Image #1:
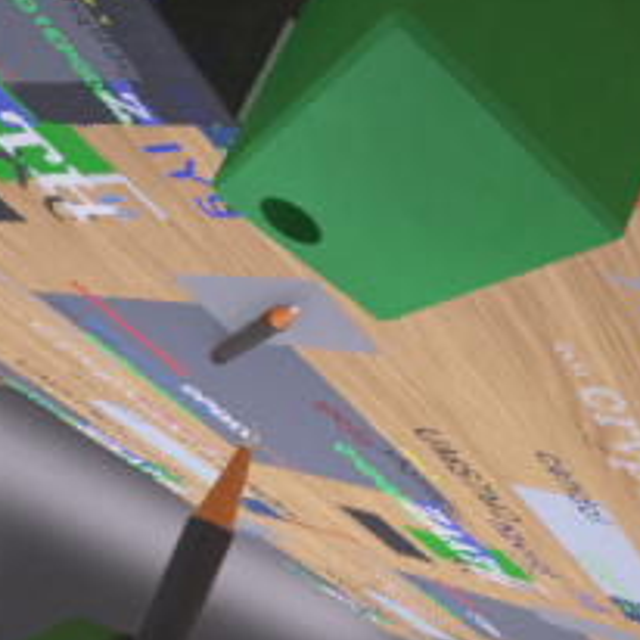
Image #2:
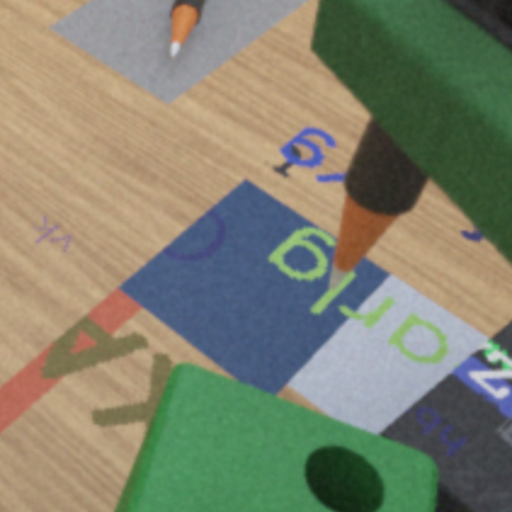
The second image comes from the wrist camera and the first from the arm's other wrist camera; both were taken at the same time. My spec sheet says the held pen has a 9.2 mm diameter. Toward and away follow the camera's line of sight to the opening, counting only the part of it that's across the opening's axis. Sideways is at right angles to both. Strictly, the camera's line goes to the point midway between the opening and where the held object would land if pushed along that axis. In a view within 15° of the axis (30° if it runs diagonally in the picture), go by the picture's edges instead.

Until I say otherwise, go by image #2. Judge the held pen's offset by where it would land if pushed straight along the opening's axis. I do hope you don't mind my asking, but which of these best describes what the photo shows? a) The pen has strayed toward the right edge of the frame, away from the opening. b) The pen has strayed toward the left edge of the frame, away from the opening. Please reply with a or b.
b
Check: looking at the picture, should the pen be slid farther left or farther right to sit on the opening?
Farther right
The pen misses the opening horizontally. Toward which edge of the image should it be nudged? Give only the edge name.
right
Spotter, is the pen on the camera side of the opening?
No
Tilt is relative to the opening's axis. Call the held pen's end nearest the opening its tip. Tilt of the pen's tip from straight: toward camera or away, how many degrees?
Away, 2°
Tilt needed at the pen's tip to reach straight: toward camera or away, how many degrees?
Toward, 2°
